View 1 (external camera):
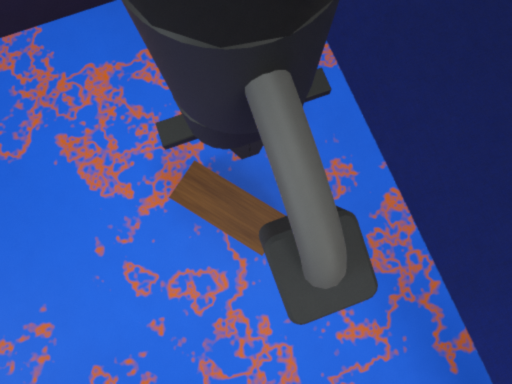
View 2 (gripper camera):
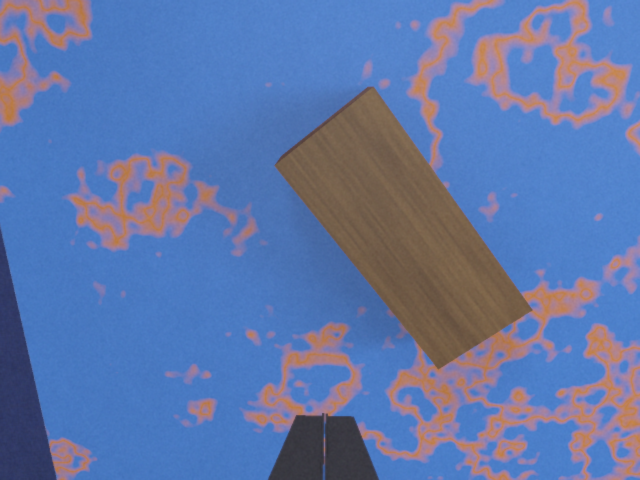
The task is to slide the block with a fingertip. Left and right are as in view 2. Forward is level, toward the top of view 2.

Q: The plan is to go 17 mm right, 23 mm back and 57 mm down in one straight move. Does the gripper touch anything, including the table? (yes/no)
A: no
